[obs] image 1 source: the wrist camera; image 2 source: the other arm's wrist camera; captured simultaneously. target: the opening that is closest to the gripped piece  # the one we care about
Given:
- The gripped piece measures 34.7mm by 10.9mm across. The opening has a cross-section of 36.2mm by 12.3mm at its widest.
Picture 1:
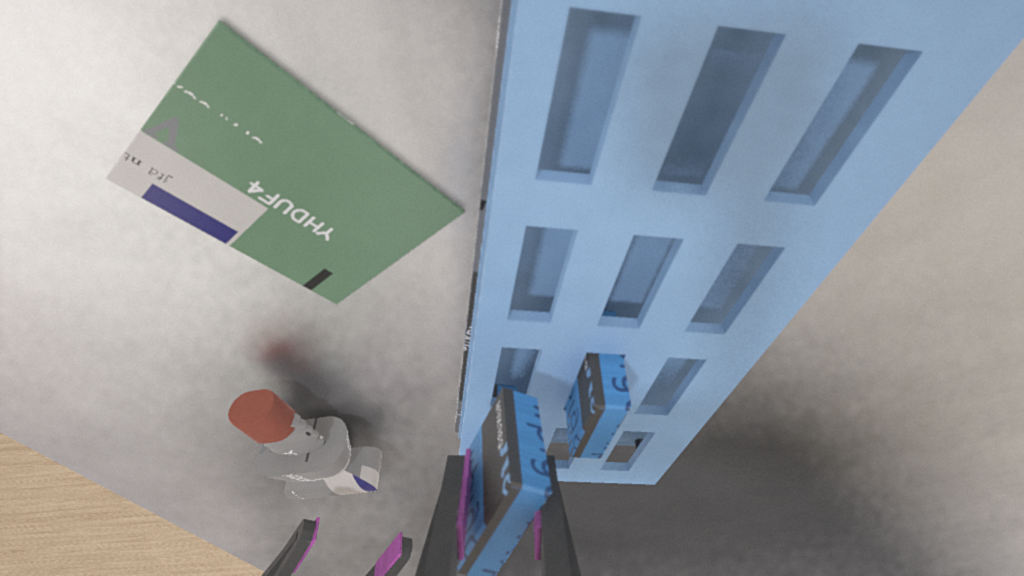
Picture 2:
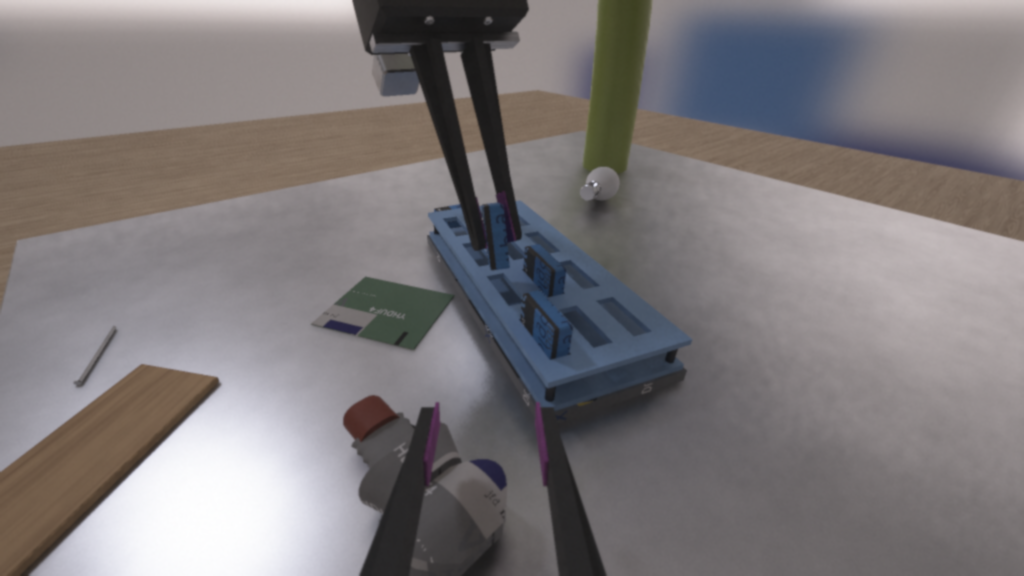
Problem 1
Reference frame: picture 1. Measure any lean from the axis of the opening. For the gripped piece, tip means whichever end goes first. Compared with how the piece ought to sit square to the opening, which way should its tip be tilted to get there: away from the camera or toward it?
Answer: Toward it

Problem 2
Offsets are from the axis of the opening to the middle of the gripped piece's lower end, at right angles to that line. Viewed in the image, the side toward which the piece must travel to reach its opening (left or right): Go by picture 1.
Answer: Right

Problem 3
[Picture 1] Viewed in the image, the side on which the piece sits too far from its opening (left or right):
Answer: Left

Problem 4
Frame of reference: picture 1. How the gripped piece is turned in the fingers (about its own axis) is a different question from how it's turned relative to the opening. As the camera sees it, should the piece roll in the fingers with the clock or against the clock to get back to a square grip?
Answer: against the clock

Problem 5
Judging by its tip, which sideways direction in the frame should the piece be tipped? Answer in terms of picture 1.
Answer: Right

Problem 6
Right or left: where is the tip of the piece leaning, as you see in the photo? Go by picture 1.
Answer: left

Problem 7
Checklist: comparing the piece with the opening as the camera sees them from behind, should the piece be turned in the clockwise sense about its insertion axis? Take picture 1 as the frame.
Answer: No
